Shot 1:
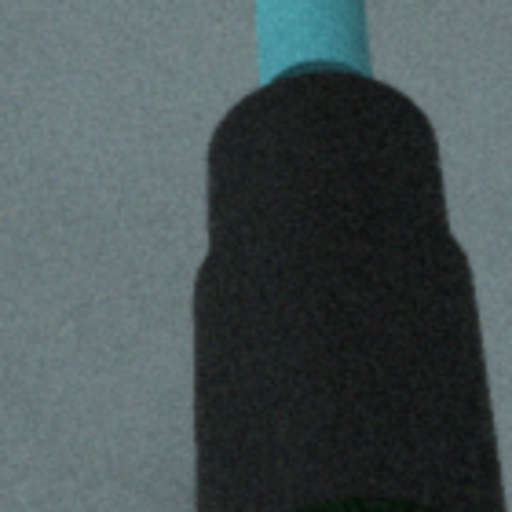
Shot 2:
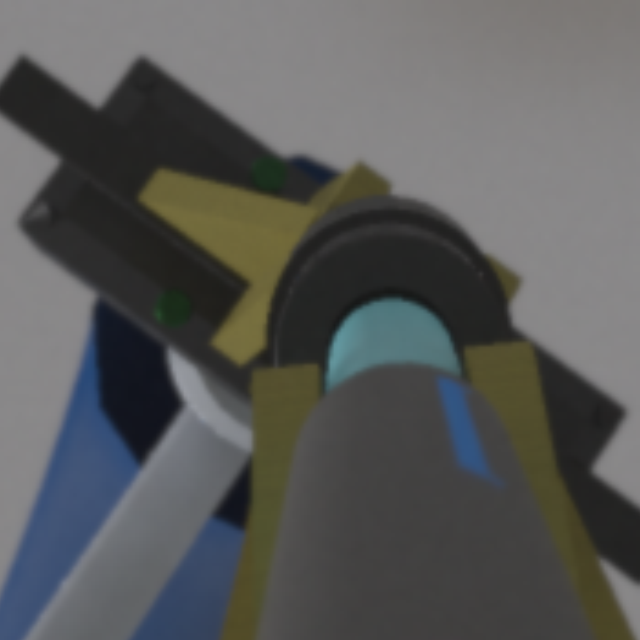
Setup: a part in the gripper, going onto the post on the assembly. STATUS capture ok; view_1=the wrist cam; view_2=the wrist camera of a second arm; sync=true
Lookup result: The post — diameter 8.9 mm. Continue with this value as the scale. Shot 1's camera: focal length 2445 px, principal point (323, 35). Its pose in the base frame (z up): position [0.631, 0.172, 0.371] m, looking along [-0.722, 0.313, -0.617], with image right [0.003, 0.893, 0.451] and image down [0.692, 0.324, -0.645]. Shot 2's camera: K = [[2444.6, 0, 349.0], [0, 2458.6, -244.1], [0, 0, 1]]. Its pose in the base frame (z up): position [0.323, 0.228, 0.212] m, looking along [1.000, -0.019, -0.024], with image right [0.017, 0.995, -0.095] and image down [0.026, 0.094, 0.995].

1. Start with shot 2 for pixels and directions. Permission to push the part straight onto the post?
Yes. It's lined up and straight, so guide it straight on.
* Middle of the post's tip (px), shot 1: (318, 104)
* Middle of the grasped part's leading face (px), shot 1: (322, 159)
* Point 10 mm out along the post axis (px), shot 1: (325, 190)
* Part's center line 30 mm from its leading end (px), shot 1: (346, 460)
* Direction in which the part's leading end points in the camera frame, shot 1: [-0.05, -0.62, 0.79]
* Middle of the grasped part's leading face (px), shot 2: (391, 354)
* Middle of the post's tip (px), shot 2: (392, 363)
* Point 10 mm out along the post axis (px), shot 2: (390, 349)
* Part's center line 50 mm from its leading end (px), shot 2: (385, 298)
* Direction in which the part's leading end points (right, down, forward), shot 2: [-0.01, -0.14, -0.99]
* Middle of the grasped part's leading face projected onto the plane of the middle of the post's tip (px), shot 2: (392, 363)
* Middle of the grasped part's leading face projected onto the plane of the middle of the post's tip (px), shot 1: (318, 104)
